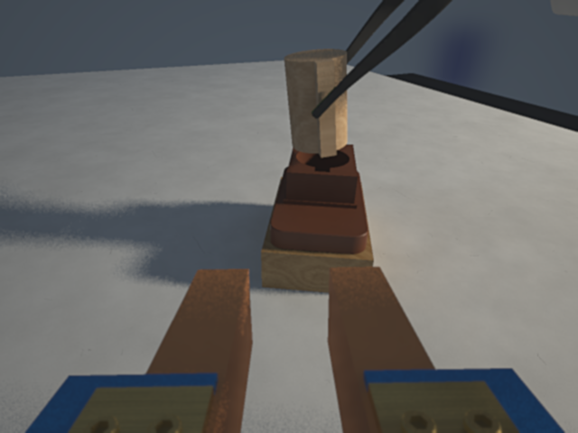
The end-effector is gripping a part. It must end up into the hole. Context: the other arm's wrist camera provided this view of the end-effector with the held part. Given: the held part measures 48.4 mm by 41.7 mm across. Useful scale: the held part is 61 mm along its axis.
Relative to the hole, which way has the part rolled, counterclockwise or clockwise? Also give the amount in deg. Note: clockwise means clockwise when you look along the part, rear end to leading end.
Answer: Counterclockwise, 15°
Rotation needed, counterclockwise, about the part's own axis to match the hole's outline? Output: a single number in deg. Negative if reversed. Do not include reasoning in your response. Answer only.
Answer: -15
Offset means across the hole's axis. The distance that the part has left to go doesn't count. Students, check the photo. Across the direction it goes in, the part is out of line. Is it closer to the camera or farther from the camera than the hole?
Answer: Closer
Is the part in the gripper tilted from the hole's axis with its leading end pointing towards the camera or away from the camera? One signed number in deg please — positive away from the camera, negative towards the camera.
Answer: 2
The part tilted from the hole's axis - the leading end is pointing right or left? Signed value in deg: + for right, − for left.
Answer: 6
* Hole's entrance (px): (322, 157)
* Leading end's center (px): (319, 142)
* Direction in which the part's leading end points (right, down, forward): [0.09, 0.83, 0.55]
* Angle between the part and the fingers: 47°
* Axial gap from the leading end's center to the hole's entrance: 14 mm
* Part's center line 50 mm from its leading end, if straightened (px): (324, 72)
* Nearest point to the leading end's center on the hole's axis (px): (324, 140)
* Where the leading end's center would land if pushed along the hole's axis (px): (318, 159)
